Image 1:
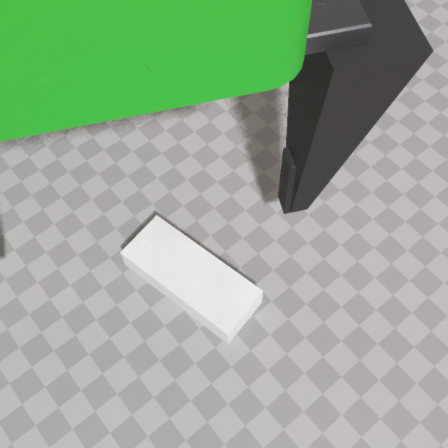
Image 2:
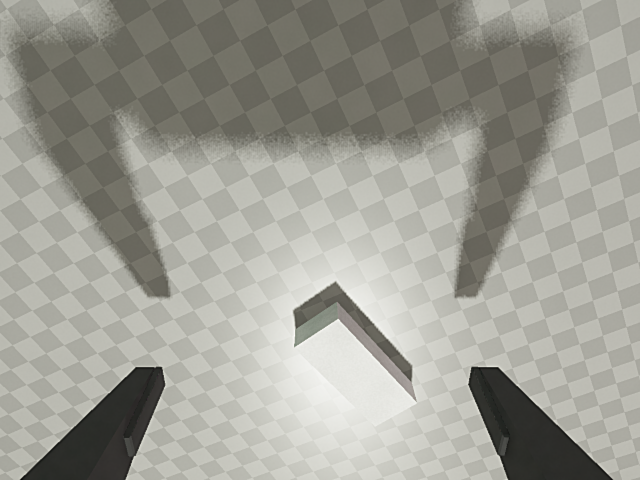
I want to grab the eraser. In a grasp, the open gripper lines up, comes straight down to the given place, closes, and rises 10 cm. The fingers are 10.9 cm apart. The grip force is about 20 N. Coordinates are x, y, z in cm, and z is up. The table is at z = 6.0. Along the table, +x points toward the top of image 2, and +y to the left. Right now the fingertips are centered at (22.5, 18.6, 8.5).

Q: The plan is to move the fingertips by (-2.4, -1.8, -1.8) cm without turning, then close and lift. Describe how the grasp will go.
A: It's held firmly, and lifts cleanly.

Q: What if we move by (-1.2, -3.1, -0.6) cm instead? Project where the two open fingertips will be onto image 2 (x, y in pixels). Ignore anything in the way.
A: (255, 388) and (540, 387)

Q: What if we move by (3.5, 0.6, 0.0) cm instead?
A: (130, 292) and (466, 292)

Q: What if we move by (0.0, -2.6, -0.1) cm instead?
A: (238, 372) and (541, 372)
